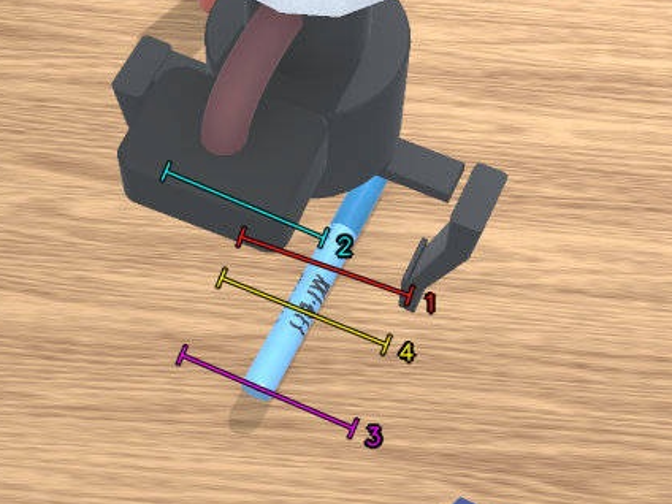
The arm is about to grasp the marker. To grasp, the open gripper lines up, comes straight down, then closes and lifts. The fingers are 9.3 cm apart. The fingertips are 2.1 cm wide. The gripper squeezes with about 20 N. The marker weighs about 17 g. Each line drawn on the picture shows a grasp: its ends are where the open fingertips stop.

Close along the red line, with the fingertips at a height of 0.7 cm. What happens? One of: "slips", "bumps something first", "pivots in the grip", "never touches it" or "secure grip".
secure grip
